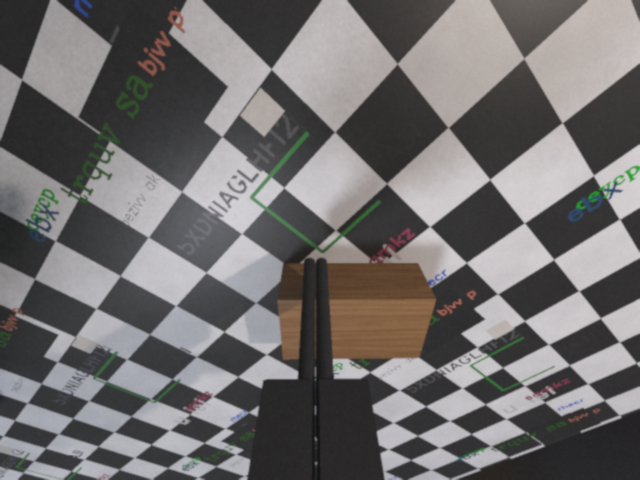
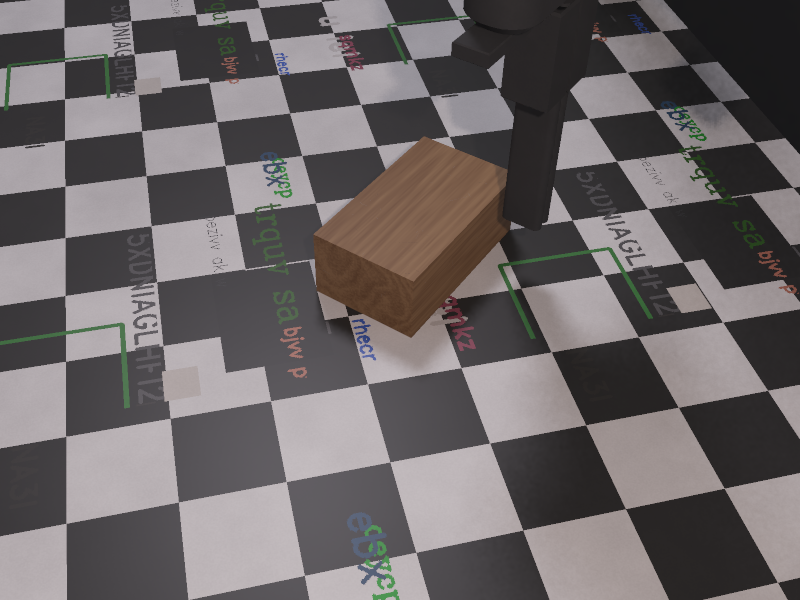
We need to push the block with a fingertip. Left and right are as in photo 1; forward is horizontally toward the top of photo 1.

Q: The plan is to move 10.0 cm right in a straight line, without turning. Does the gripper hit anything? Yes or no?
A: No
